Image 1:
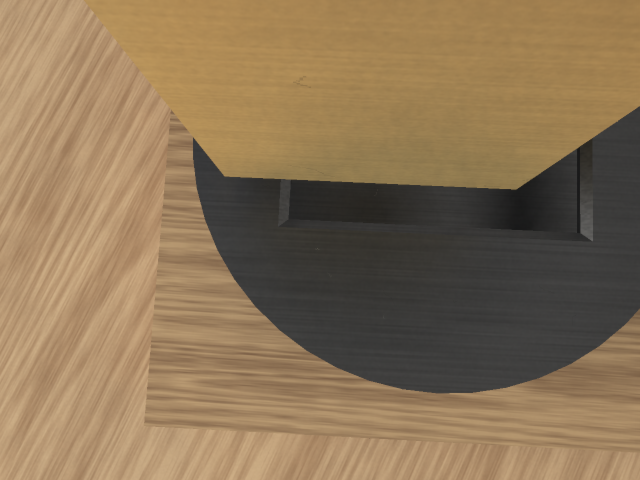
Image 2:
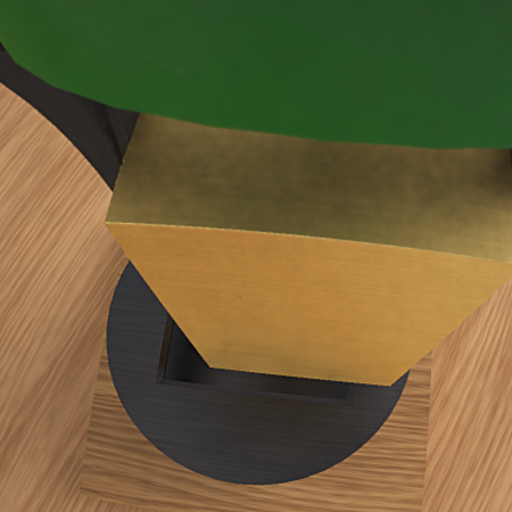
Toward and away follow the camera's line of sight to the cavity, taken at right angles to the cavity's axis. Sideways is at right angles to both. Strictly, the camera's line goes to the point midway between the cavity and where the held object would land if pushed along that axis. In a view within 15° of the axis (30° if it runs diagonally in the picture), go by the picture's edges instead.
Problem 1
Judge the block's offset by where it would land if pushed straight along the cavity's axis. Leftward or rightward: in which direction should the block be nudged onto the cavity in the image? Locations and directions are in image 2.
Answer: Leftward
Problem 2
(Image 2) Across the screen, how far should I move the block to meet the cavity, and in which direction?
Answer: 14.7 mm to the left
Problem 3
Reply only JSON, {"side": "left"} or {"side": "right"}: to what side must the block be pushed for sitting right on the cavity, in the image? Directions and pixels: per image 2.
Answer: {"side": "left"}
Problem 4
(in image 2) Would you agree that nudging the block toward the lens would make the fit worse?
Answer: Yes
